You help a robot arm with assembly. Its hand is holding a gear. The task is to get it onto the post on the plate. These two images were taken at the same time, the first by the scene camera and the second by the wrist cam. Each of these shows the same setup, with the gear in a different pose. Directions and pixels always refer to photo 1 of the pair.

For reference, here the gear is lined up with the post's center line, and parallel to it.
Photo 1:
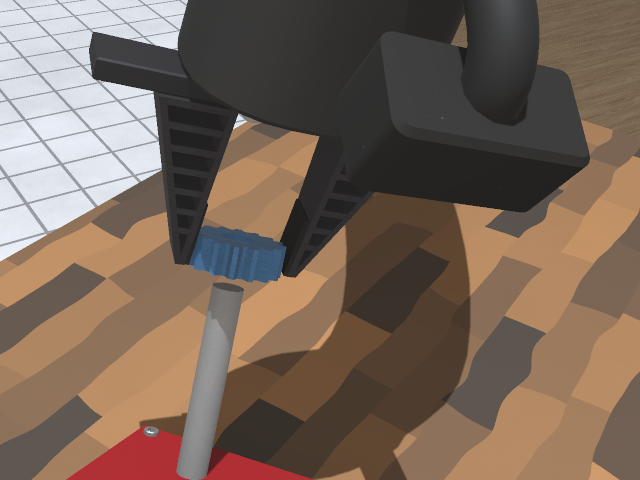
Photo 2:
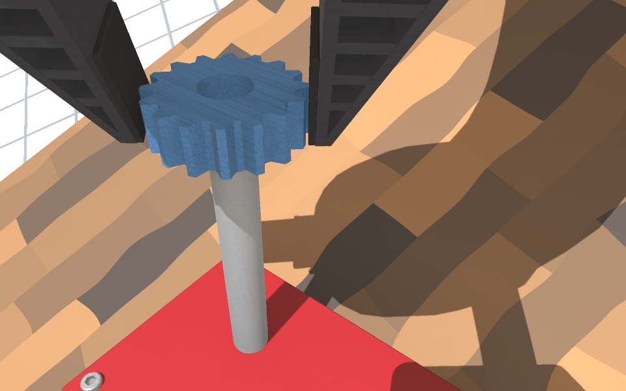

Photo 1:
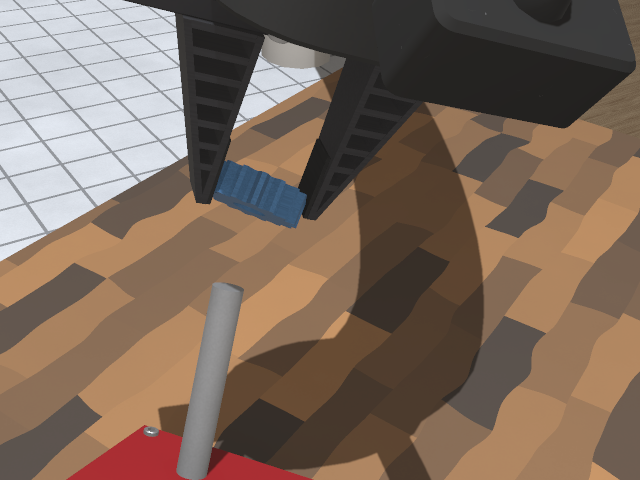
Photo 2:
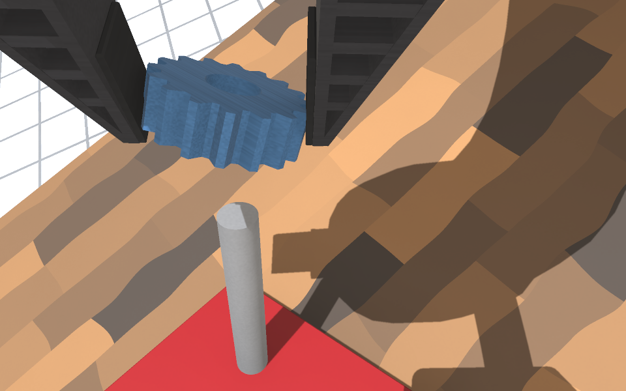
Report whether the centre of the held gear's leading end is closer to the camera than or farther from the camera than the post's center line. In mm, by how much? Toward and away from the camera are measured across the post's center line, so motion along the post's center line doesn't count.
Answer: Closer, 5.0 mm
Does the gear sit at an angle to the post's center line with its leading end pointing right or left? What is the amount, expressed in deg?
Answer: Left, 10.6°
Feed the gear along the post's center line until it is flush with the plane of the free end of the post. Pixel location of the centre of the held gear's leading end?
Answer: (232, 291)

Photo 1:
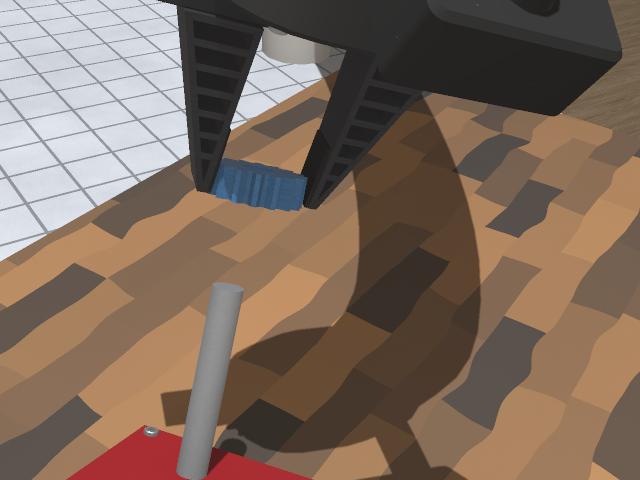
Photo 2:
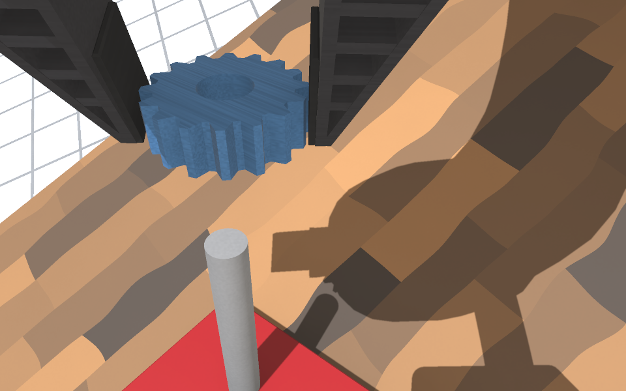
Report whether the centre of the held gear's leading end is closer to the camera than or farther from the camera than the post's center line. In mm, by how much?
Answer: Farther, 3.1 mm
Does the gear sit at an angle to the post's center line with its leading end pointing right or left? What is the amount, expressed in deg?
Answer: Right, 0.4°
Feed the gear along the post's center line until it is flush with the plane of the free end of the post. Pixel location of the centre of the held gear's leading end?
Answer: (235, 286)

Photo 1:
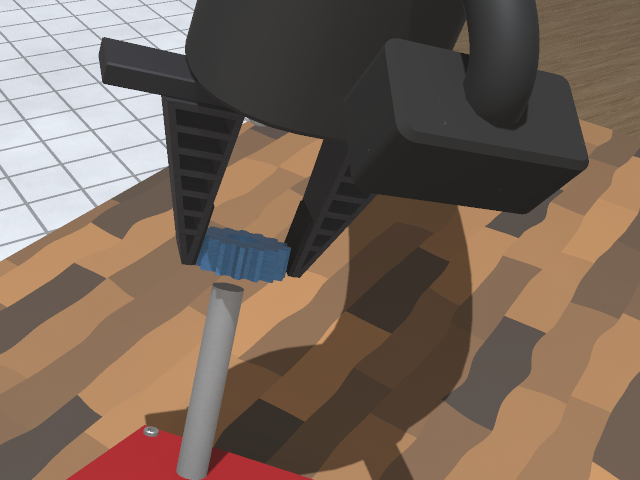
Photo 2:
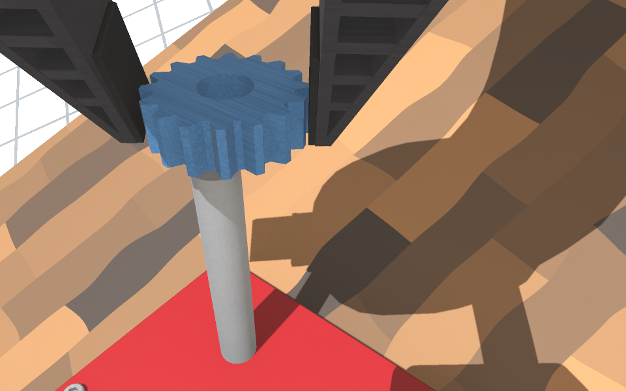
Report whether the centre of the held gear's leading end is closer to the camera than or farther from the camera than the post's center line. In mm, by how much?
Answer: Farther, 4.4 mm
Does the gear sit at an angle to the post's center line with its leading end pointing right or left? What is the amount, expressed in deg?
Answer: 0.0°
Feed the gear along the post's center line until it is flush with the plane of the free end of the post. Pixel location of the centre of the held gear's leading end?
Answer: (234, 284)

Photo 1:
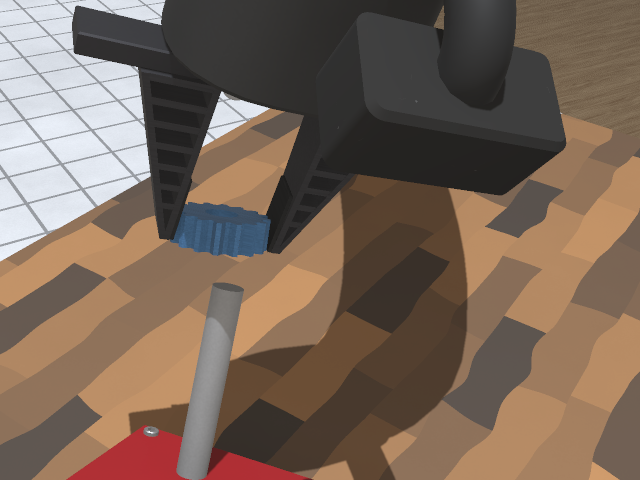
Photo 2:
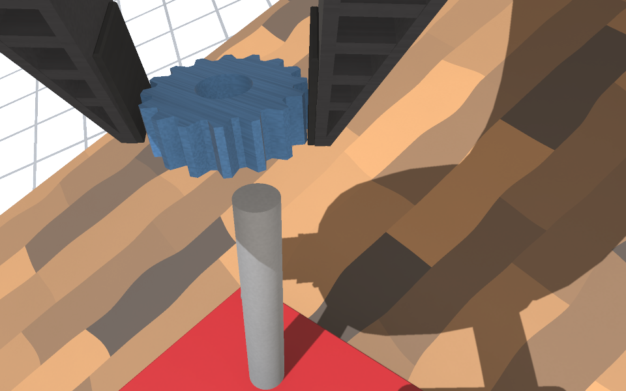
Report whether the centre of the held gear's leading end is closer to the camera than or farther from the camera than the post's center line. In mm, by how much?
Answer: Farther, 2.9 mm
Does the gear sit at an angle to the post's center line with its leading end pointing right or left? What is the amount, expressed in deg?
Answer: Right, 3.3°
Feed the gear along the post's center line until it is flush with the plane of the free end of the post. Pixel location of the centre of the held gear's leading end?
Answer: (210, 281)

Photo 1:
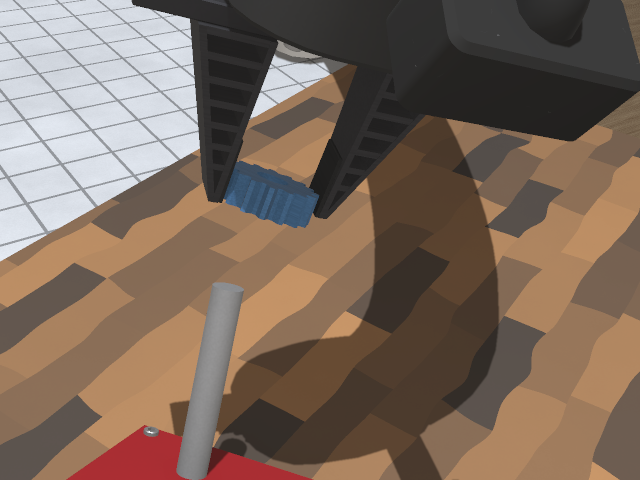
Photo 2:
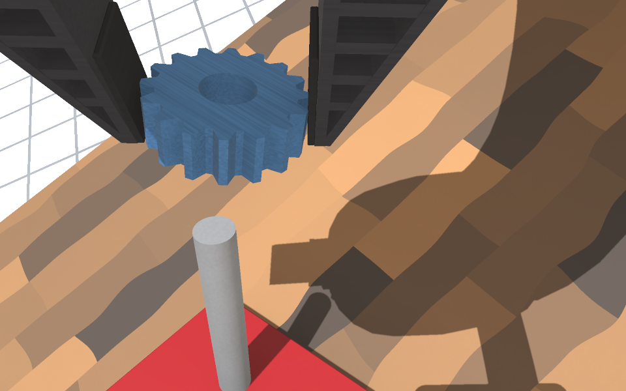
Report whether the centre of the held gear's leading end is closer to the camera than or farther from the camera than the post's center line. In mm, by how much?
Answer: Farther, 1.0 mm
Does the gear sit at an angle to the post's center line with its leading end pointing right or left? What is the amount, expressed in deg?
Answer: Left, 8.7°
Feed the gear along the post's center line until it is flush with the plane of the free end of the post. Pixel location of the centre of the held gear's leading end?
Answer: (245, 289)
